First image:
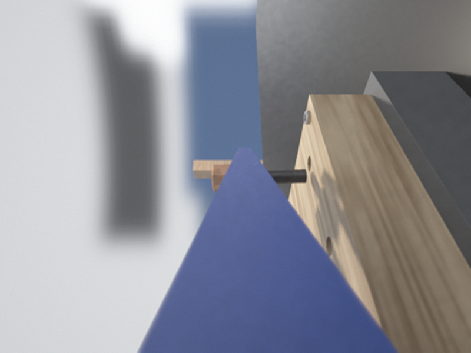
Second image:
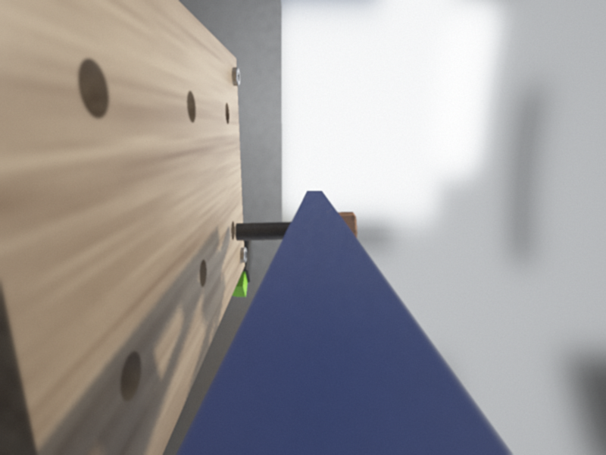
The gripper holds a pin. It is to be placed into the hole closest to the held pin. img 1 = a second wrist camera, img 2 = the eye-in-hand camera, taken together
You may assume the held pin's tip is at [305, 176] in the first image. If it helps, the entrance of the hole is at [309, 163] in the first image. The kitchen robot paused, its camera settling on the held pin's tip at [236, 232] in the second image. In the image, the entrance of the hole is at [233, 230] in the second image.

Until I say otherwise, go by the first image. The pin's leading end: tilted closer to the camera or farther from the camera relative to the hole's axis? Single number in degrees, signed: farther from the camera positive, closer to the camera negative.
-1.0
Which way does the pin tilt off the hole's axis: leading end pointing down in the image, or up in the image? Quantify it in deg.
1.5° up
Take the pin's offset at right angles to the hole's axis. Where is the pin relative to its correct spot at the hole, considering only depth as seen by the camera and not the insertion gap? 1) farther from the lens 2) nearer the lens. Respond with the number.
2
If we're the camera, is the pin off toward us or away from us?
toward us
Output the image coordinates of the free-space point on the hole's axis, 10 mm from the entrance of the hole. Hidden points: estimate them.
[279, 163]
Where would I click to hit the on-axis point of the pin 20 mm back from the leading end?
[244, 177]
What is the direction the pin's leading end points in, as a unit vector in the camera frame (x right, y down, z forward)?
[1.00, -0.03, -0.02]
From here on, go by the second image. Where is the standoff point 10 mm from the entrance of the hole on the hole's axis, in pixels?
[269, 230]
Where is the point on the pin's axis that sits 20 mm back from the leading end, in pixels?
[314, 229]
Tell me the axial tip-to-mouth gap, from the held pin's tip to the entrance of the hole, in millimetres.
1.9
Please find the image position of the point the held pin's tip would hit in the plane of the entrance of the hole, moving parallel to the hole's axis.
[229, 232]
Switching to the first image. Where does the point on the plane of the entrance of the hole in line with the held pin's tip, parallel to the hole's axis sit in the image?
[311, 176]
